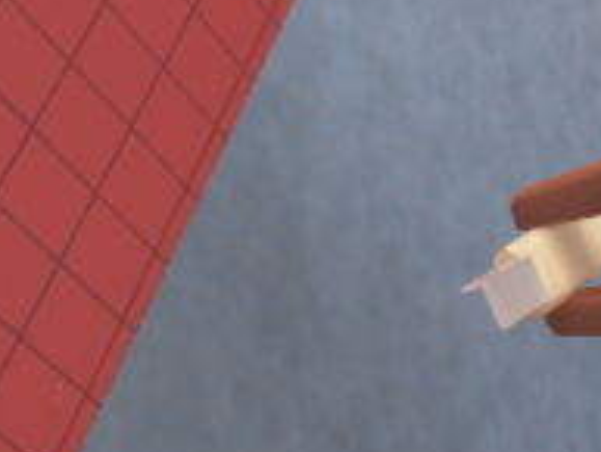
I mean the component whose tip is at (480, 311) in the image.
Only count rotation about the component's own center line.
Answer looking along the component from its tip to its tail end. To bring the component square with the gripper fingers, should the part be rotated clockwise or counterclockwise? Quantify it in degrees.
clockwise, 7.6°
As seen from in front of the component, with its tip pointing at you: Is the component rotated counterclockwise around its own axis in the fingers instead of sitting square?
yes
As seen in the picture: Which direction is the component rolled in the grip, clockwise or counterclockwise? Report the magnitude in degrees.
counterclockwise, 7.6°
